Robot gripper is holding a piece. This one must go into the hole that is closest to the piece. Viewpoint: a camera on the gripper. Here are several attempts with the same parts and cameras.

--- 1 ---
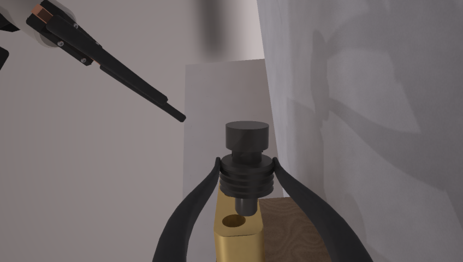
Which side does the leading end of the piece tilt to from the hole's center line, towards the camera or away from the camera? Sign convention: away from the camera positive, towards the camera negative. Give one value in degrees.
0
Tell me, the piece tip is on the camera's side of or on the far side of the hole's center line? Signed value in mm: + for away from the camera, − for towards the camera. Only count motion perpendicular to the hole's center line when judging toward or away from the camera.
-9
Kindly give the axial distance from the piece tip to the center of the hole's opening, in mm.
12

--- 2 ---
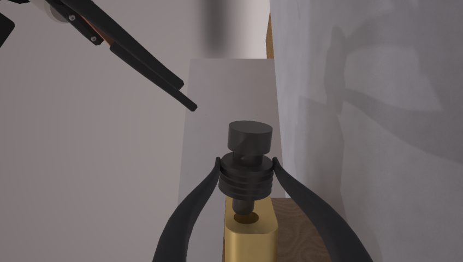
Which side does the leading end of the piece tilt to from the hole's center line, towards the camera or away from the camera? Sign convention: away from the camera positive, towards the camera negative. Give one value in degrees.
5
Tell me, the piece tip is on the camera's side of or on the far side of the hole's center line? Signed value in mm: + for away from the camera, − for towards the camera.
4
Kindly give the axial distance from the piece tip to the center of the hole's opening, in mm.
3

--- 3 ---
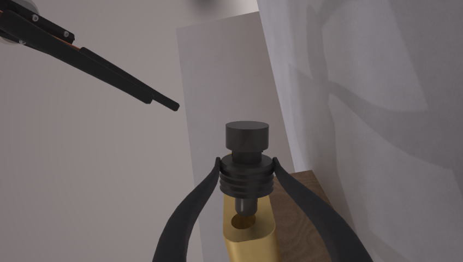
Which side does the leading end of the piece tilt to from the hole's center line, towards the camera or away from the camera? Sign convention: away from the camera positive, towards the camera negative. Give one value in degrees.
-9
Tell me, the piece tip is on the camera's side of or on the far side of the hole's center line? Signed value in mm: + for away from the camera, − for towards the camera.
3
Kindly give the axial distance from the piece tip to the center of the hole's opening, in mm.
4

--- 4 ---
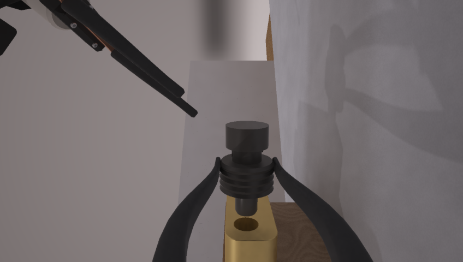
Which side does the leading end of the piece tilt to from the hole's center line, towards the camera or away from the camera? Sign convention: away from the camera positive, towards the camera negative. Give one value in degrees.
0
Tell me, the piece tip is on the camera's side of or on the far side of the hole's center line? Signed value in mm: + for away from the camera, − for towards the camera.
0
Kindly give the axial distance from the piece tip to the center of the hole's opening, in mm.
10

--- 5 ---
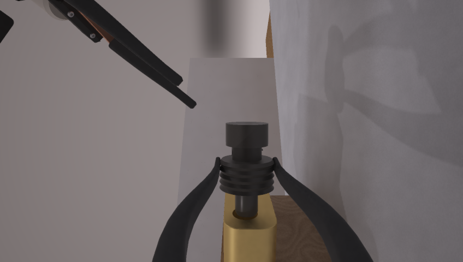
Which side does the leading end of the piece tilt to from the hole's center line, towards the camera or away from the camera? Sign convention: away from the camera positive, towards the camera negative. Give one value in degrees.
-6
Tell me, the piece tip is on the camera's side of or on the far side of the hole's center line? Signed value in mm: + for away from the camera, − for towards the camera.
-3
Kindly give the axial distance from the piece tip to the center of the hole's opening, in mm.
2

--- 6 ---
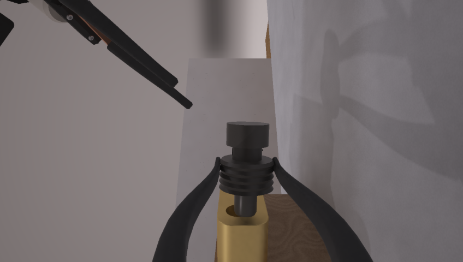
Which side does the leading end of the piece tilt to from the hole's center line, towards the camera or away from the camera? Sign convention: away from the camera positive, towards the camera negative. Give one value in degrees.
-6
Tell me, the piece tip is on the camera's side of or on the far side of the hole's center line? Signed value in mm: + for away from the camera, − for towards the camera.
-9
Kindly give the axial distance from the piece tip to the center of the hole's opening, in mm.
3

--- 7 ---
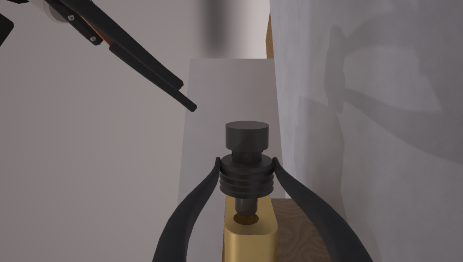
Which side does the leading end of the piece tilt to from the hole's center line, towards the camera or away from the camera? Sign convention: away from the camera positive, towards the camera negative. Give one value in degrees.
0
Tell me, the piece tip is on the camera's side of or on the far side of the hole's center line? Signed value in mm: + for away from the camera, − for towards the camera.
2
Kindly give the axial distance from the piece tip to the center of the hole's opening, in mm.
4

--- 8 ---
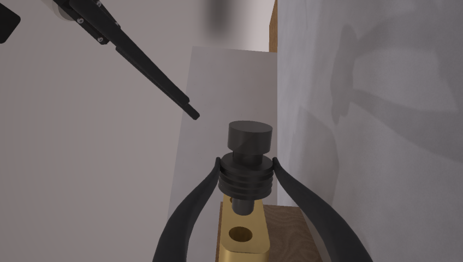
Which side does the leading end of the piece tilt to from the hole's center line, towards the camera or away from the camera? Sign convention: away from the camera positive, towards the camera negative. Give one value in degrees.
0
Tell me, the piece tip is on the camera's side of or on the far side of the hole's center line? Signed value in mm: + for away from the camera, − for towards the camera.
-3
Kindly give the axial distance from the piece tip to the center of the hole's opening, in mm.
21
